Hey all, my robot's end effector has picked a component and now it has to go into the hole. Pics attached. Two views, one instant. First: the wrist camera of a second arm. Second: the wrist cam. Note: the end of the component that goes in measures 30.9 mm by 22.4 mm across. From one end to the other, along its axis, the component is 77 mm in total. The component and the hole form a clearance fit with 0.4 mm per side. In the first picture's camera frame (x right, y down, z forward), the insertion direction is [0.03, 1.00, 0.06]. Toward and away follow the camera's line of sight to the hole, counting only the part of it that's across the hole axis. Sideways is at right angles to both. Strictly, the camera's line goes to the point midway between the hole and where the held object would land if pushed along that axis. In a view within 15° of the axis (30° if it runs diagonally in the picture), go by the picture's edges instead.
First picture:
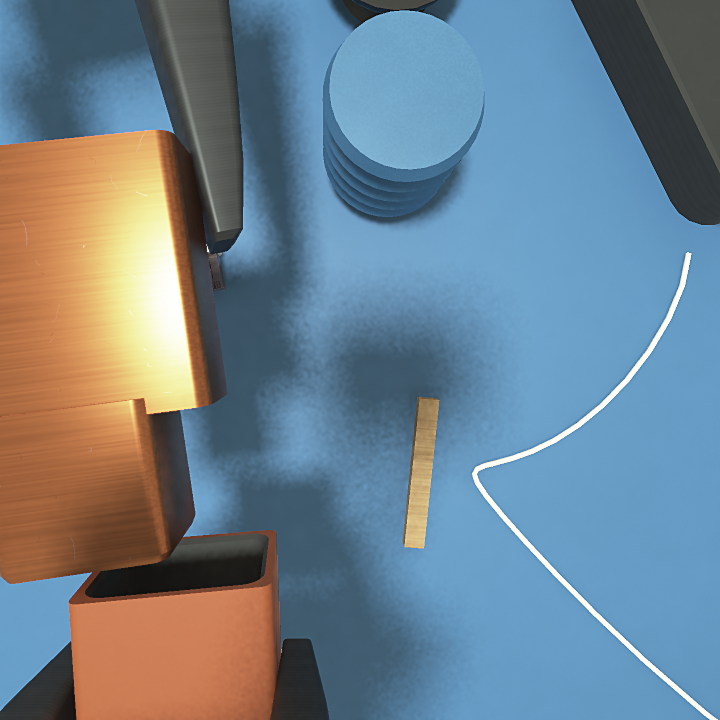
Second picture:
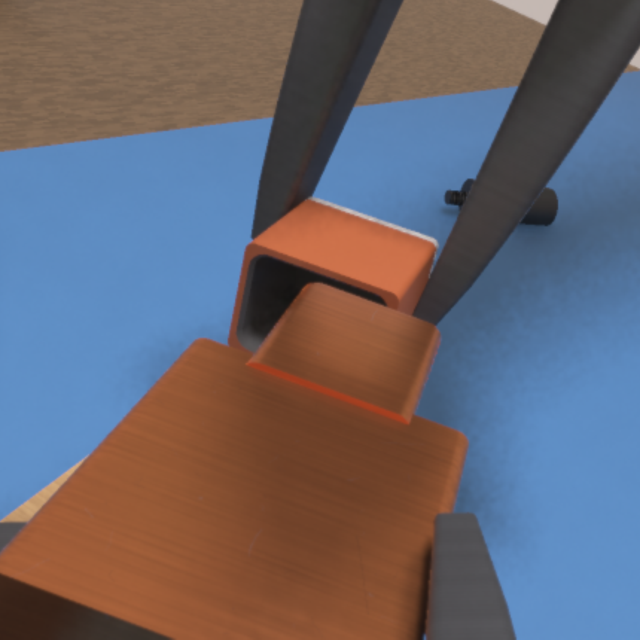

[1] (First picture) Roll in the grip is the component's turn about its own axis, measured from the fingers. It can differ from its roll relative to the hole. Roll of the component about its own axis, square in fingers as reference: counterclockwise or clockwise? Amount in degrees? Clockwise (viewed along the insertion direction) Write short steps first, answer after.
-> Across its tip, its midline runs from [34, 559] to [182, 538]
Square in the fingers, that would run from [24, 570] to [184, 529]
So it's rolled about 19° clockwise
Answer: Clockwise, 19°
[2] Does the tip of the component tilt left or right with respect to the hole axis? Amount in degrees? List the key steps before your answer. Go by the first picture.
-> Tip at [108, 548]
50 mm back along its center line: [68, 301]
If it were straight, that would be at [93, 299]
The difference has a component of 25.0 px left
At about 5.77 px/mm, that's 25.0 / 5.77 = 4.3 mm
Its back end leans asin(4.3 / 50) = 5° that way, so its tip points right
Answer: Right, 5°
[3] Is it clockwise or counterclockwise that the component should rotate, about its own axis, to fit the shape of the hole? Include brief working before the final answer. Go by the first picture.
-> Across its tip, its midline runs from [34, 559] to [182, 538]
Matched to the hole, that would run from [31, 561] to [183, 536]
So it's rolled about 4° clockwise
Answer: Counterclockwise
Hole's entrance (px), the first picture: [186, 561]
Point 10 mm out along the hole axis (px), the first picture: [183, 515]
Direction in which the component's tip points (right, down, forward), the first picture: [0.12, 0.99, 0.07]
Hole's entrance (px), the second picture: [310, 322]
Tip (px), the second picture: [362, 344]
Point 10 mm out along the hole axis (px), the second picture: [289, 346]
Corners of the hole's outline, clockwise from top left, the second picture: [255, 254], [387, 301], [364, 390], [238, 342]
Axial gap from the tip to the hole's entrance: 5.5 mm
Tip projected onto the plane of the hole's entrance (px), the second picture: [372, 331]
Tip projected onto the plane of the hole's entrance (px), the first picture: [110, 575]
